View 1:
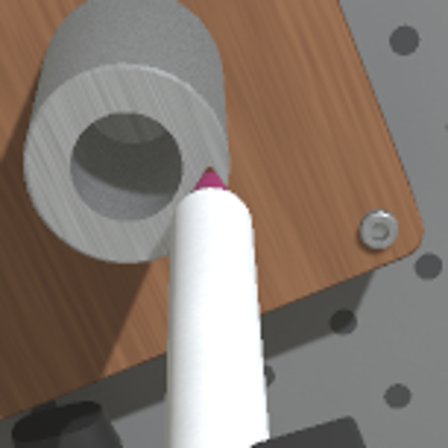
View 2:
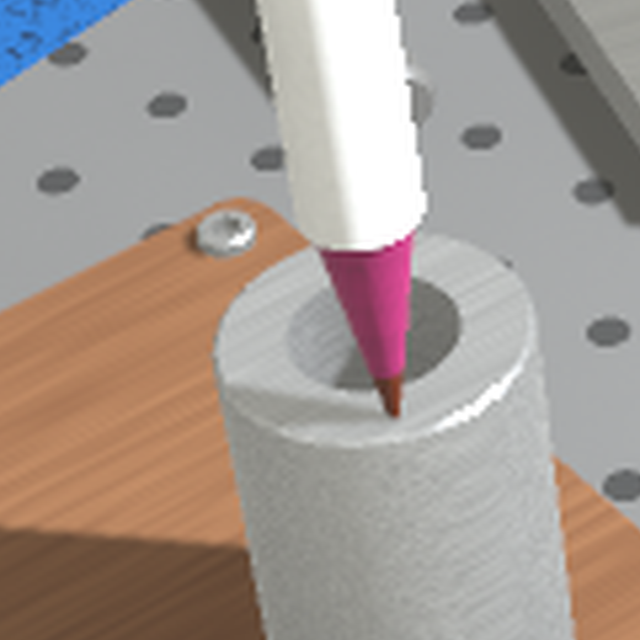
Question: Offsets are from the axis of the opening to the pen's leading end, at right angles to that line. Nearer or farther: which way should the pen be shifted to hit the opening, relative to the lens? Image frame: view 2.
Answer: Farther
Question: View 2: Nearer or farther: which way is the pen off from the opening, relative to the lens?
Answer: Nearer
